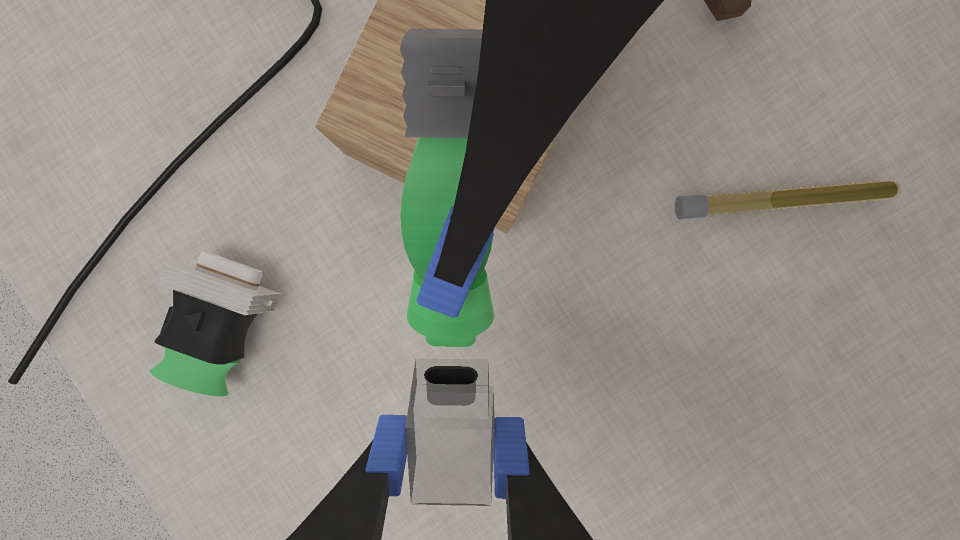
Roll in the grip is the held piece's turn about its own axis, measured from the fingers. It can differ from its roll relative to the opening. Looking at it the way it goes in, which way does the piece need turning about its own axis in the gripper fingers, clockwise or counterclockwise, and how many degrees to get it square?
8° clockwise
